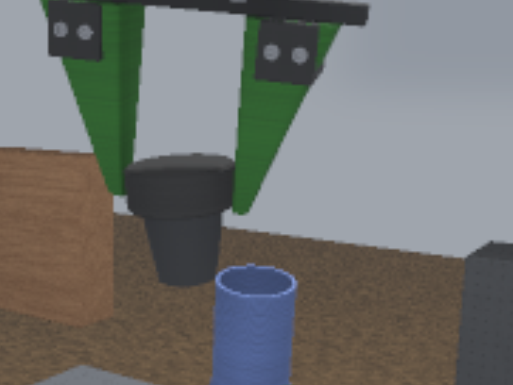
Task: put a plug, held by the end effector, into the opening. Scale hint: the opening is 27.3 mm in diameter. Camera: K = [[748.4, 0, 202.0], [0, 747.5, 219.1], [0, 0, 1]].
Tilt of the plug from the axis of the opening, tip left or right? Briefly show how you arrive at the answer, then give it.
Tip at (187, 276)
30 mm back along its center line: (181, 192)
If it were straight, that would be at (189, 193)
The difference has a component of 8.3 px left
At about 2.99 px/mm, that's 8.3 / 2.99 = 2.8 mm
Its tail end leans asin(2.8 / 30) = 5° that way, so its tip points right
Answer: Right
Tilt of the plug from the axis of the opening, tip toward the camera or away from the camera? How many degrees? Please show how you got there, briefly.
If it were straight, the plug would be seen about 67° from end-on
It's seen about 70° from end-on
Its tail end leans 70 - 67 = 3° away from the camera, so its tip points toward the camera
Answer: Toward, 3 degrees
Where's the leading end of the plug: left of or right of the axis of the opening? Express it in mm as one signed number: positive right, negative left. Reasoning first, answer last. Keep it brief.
Tip at (187, 276), opening at (255, 280)
Gap along the axis ≈ 8.6 mm
Pushed straight in, it lands at (187, 299)
Its miss has a component of 67.9 px left
Scale that way ≈ 2.77 px/mm
Offset = 67.9 / 2.77 = 24.5 mm
Answer: -24.5
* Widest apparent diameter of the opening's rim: 73 px
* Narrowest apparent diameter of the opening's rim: 29 px
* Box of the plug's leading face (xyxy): [158, 267, 216, 287]
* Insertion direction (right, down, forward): [-0.03, 0.95, 0.32]
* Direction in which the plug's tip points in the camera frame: [0.06, 0.96, 0.26]
